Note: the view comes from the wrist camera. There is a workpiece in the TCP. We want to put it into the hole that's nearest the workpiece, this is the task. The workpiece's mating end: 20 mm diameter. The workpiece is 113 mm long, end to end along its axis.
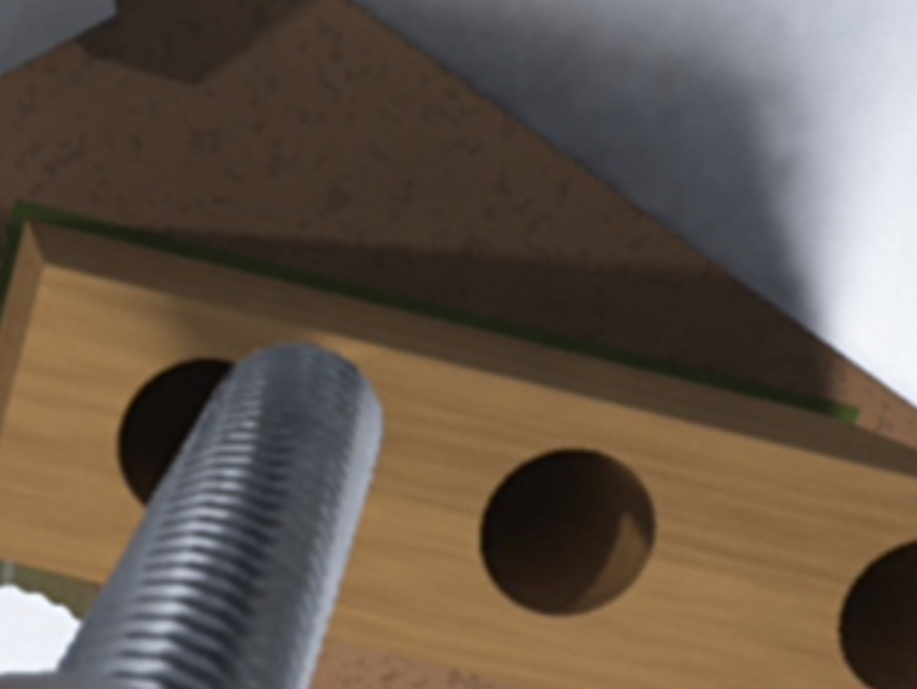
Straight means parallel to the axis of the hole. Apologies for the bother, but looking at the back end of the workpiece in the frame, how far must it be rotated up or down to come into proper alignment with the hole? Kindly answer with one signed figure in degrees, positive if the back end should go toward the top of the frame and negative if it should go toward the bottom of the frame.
+10°
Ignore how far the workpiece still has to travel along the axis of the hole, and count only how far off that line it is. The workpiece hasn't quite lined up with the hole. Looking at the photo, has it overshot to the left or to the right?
It has overshot to the right.
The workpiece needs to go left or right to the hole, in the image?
Left
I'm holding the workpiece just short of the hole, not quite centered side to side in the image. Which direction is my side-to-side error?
Rightward.
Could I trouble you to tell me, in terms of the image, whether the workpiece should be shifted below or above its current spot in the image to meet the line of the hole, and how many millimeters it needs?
Below, 5 mm
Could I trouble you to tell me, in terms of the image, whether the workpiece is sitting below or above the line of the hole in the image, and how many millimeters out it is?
Above, 5 mm
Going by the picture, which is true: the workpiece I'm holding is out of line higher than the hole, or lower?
higher
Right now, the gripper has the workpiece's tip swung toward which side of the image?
Right
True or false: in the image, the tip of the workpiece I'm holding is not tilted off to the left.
True
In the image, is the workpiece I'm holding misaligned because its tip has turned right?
Yes
